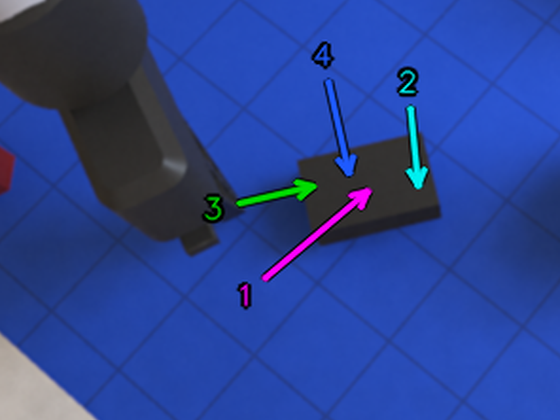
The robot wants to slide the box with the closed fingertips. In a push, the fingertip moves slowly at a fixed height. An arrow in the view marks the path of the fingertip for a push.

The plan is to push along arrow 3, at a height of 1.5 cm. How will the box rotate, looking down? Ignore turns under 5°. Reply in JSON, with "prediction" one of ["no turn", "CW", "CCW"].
{"prediction": "no turn"}
